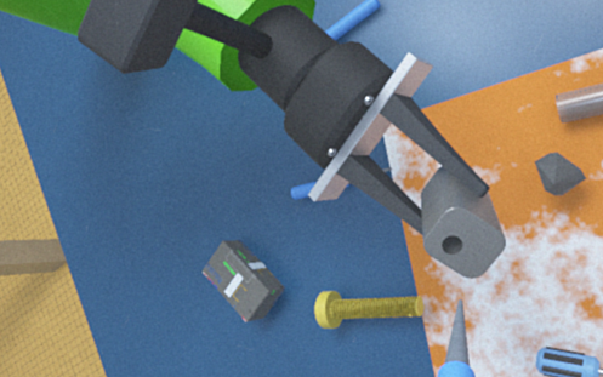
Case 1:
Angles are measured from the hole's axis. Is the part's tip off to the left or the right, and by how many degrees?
The right, 6°
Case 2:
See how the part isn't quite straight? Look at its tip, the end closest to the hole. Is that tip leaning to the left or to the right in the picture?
Right
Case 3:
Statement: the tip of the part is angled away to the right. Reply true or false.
true
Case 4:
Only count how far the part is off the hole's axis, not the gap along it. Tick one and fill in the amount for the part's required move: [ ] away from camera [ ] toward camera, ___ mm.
Away from camera, 3.5 mm
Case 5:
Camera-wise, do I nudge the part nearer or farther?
farther
